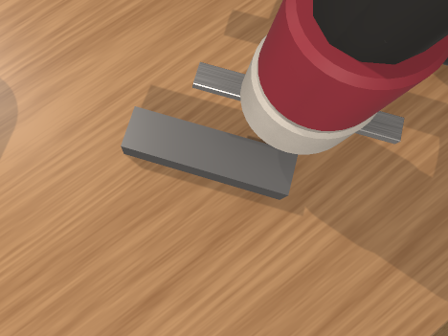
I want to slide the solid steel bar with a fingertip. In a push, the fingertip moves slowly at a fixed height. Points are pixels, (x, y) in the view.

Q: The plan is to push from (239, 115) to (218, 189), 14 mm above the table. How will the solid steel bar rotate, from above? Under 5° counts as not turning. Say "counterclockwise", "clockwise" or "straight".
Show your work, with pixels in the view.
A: In the view, it goes mostly down.
The center of mass is at (207, 153).
The push's line passes right of the center of mass.
Pushing down, right of the center of mass, turns it clockwise.
Answer: clockwise
